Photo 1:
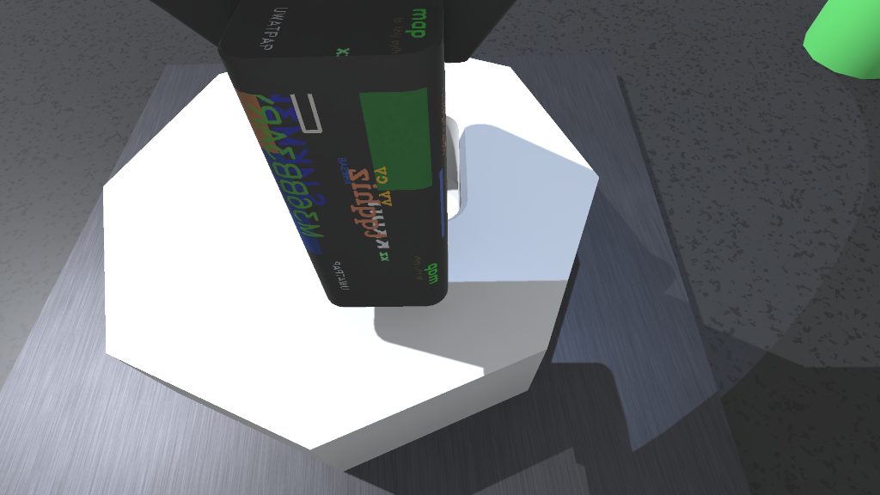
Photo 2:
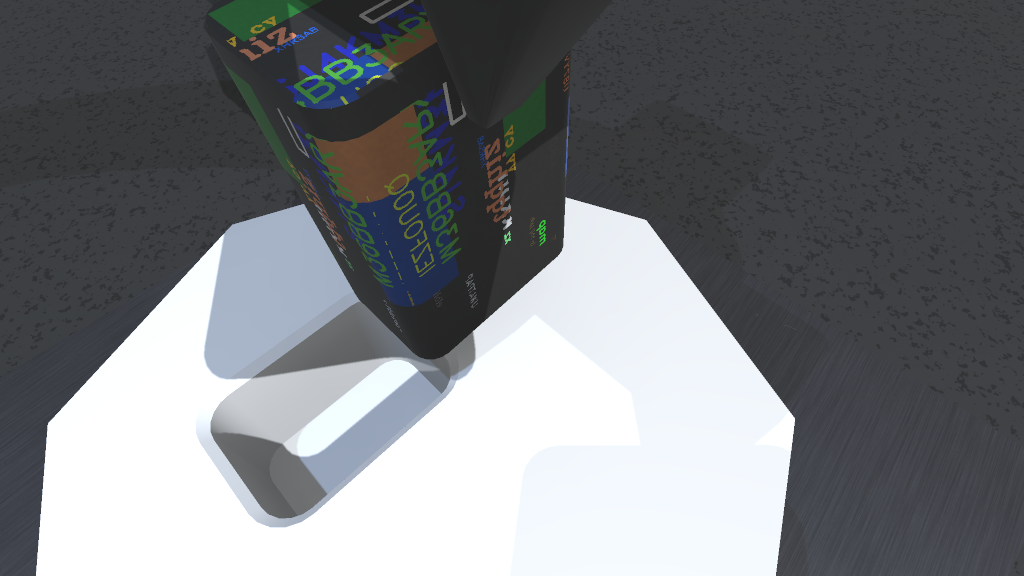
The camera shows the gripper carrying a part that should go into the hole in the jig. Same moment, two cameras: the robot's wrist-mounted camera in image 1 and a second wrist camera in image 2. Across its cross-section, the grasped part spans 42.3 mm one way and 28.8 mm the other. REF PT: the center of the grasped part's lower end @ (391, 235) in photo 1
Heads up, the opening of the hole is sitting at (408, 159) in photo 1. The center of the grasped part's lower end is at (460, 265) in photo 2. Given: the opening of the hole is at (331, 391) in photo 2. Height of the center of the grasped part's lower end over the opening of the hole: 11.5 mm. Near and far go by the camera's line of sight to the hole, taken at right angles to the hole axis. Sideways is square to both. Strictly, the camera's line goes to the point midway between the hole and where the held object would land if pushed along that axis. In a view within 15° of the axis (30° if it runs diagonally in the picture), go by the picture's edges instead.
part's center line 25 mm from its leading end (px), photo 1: (378, 162)
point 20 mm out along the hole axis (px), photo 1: (402, 110)
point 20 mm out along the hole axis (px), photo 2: (299, 346)
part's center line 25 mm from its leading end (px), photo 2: (442, 187)
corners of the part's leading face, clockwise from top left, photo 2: (349, 287), (484, 183), (569, 244), (430, 367)
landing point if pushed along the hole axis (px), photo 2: (465, 294)
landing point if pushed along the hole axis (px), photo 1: (396, 258)
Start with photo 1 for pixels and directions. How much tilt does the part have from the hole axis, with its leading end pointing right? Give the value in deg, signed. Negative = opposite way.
-0.6
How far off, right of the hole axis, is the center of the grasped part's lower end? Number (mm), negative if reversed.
-7.9
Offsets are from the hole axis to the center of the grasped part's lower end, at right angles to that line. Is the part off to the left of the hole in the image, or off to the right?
It's off to the left.
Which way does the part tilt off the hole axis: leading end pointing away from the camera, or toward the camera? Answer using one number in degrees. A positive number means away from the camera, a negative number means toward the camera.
-3.2
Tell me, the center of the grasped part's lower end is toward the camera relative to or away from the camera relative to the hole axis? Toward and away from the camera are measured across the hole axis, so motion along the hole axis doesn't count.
toward
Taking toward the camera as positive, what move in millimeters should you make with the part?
-36.3 mm
